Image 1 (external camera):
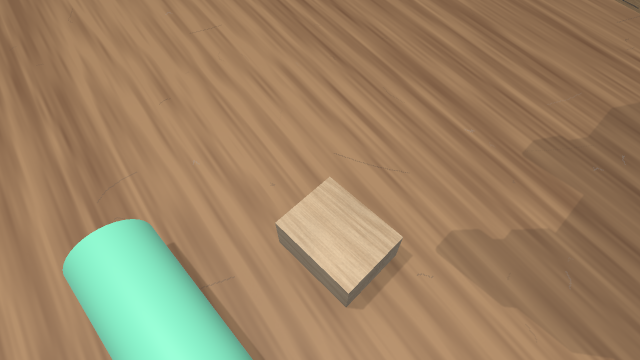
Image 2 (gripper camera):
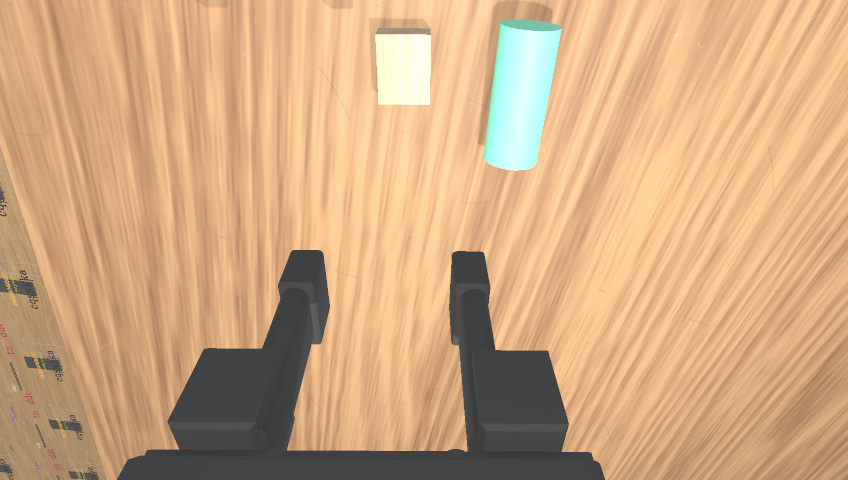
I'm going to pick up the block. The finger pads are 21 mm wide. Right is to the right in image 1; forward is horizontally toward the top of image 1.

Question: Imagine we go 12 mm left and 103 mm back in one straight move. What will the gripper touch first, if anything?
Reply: Nothing
